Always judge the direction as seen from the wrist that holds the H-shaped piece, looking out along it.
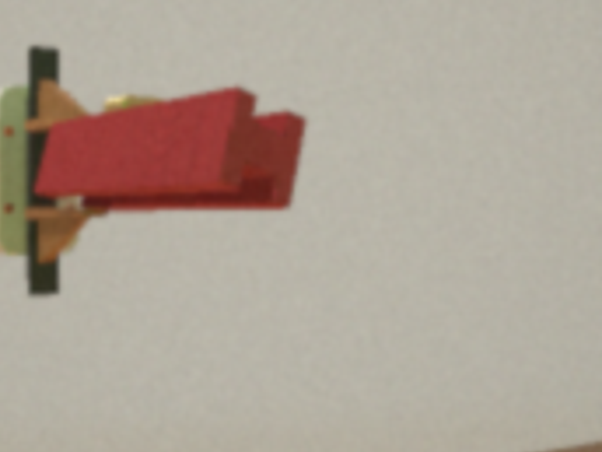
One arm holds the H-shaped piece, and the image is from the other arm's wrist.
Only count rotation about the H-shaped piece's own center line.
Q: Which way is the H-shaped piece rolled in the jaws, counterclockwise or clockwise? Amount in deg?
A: counterclockwise, 15 deg
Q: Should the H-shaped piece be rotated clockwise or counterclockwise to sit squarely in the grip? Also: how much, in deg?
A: clockwise, 15 deg
